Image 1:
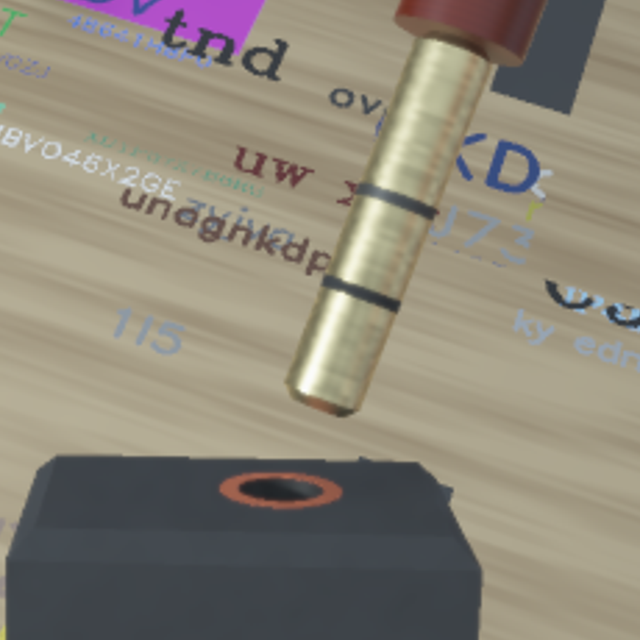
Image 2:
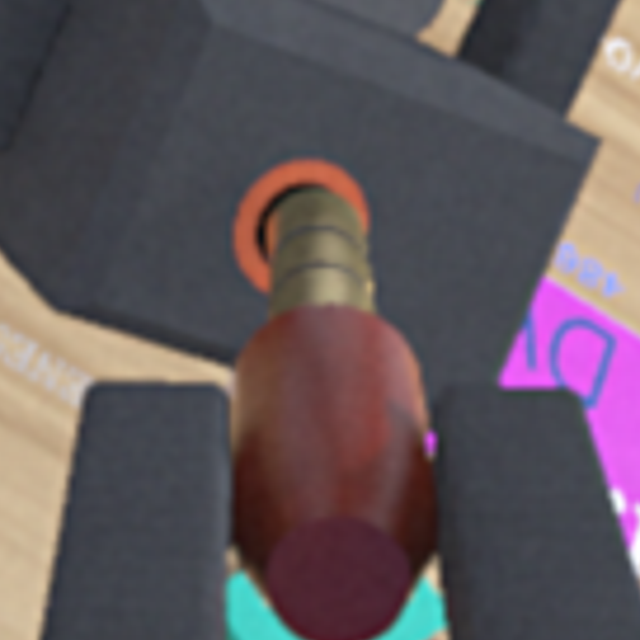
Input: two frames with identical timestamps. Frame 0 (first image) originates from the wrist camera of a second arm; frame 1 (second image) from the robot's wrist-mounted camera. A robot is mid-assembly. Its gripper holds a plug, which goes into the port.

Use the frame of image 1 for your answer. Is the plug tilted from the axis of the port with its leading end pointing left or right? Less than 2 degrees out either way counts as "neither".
Left
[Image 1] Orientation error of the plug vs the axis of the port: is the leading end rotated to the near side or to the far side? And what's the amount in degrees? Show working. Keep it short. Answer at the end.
If it were straight, the plug would be seen about 77° from end-on
It's seen about 87° from end-on
Its rear end leans 87 - 77 = 10° to the far side, so its leading end points to the near side
Answer: Near side, 10 degrees
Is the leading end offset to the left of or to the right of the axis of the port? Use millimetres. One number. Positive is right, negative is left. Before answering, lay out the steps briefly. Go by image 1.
Leading end at x=317, y=407, port at x=280, y=489
Gap along the axis ≈ 7.1 mm
Pushed straight in, it lands at x=313, y=495
Its miss has a component of 33.4 px right
Scale that way ≈ 12.62 px/mm
Offset = 33.4 / 12.62 = 2.6 mm
Answer: 2.6
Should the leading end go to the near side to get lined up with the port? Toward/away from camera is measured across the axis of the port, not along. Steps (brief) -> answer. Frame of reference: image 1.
Image 1: leading end at x=317, y=407, port at x=280, y=489
Image 2: leading end at x=315, y=231, port at x=301, y=229
Let g be the gap along the axis, d the offset away from image 1's camera, and s the offset to the right in image 1
s ≈ 2.6 mm
In image 1 it looks 6.5 mm out along the axis: 0.96 g + 0.28 d = 6.5
In image 2 it looks -0.5 mm across the axis (down is positive): 0.98 d + 0.22 s = -0.5
Solving: g = 7.1 mm, d = -1.1 mm
Answer: No
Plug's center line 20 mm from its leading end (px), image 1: x=410, y=165
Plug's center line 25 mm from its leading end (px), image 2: x=324, y=361
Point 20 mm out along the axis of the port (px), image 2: x=420, y=322
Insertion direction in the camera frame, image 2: [-0.33, -0.19, 0.93]
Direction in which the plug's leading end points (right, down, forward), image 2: [0.03, -0.20, 0.98]
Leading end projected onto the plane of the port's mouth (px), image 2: x=276, y=201
